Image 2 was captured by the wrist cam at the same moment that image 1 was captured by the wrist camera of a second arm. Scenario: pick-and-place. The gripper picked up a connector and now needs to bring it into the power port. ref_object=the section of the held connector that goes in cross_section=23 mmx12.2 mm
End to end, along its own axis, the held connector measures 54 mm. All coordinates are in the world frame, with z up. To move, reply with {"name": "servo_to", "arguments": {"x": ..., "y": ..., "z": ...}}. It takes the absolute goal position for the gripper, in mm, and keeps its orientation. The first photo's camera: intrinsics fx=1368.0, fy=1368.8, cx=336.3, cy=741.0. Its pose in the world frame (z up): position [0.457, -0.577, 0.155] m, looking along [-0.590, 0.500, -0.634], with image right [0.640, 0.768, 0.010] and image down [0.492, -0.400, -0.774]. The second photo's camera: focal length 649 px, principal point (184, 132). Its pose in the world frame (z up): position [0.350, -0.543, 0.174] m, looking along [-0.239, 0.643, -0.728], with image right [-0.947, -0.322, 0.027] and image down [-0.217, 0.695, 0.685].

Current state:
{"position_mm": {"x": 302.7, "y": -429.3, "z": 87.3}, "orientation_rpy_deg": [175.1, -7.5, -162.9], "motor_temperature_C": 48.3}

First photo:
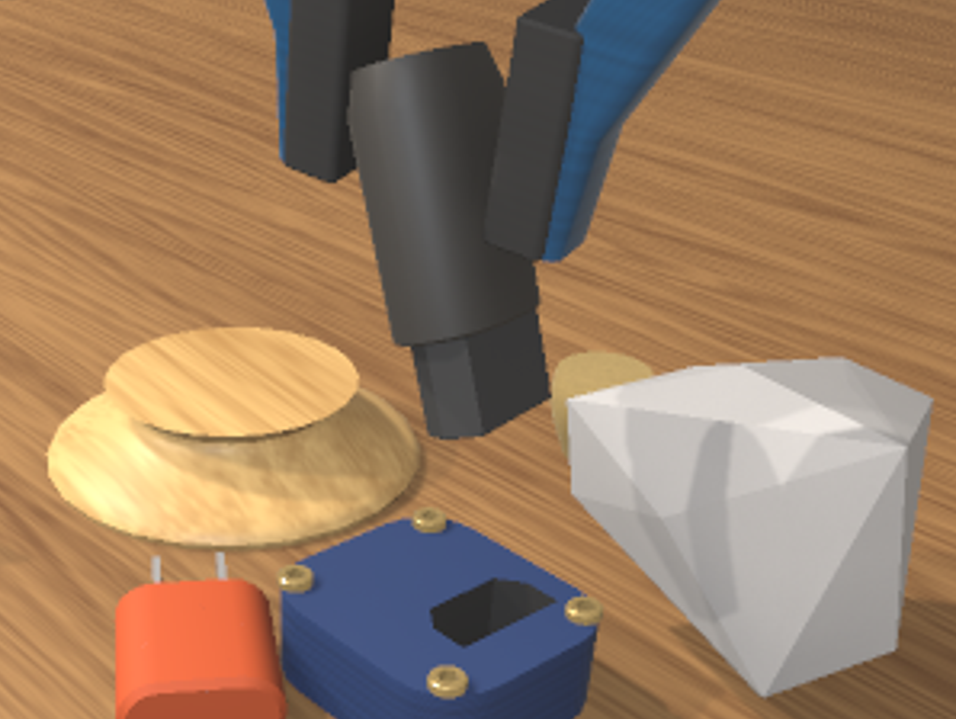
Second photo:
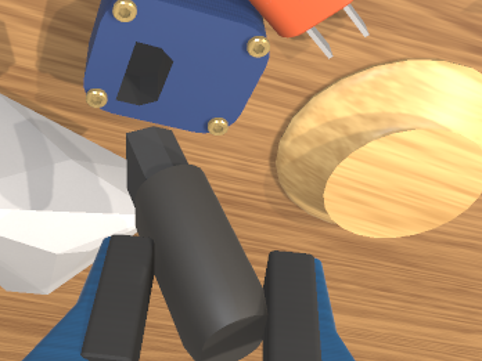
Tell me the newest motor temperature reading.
48.3 C
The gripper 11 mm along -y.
{"name": "servo_to", "arguments": {"x": 302.7, "y": -440.3, "z": 87.3}}
